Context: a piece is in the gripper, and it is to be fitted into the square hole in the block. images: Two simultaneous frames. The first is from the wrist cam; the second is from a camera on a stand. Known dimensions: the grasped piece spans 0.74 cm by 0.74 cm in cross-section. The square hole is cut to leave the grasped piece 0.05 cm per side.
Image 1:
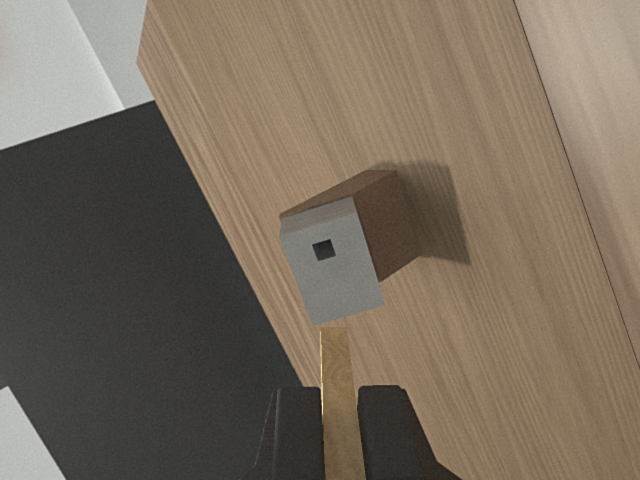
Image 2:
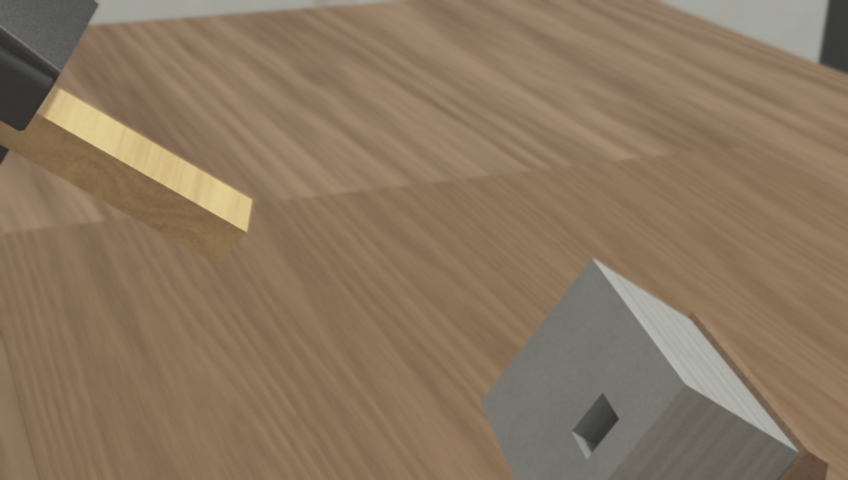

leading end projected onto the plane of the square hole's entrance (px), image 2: (590, 431)
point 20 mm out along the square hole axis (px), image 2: (498, 370)

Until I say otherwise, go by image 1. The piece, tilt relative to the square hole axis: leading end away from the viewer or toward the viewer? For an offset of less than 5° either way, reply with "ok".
ok
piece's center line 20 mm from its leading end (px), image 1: (336, 384)
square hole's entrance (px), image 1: (324, 250)

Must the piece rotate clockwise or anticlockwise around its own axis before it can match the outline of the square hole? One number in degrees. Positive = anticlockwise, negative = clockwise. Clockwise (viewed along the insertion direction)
+18

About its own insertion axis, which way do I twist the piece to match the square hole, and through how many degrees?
Counterclockwise, through 18 degrees.
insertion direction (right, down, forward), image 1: [-0.01, -0.36, 0.93]
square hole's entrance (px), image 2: (594, 425)
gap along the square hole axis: 66.9 mm
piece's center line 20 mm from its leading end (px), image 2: (110, 161)
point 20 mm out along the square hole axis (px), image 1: (325, 270)
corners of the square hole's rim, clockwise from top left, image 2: (602, 392), (619, 419), (586, 459), (571, 431)
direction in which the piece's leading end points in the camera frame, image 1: [-0.01, -0.36, 0.93]

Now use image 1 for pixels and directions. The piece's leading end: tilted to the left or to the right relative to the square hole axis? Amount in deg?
0°
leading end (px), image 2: (235, 232)
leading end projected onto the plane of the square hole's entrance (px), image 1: (327, 249)

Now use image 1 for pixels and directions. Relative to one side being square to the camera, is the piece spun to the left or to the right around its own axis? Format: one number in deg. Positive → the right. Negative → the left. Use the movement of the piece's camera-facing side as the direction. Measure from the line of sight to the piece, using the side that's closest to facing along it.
+5
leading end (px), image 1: (333, 338)
